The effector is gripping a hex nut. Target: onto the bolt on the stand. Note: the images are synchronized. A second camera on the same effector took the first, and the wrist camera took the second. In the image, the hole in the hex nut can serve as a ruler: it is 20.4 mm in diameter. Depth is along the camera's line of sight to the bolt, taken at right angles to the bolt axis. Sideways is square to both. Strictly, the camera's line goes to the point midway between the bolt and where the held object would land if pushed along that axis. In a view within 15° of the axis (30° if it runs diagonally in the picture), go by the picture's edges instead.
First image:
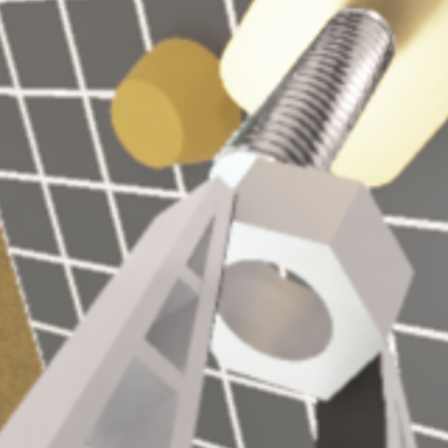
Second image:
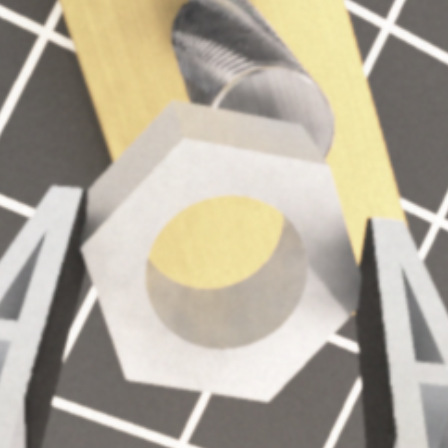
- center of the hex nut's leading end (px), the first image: [308, 243]
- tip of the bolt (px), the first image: [253, 195]
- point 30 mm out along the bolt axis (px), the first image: [177, 305]
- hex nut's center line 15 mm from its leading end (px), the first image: [276, 302]
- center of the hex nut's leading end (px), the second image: [211, 220]
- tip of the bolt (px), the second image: [271, 131]
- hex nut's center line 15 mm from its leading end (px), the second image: [225, 266]
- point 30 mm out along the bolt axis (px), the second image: [315, 208]
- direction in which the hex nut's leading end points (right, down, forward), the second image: [-0.11, -0.17, 0.98]
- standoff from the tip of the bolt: 8.4 mm
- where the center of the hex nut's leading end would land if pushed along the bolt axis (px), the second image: [204, 197]
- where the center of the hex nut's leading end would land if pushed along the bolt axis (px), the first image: [324, 214]

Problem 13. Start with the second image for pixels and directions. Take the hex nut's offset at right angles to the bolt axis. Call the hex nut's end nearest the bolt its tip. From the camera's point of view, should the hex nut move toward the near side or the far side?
Toward the near side.

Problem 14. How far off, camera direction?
5.4 mm too far from the camera.
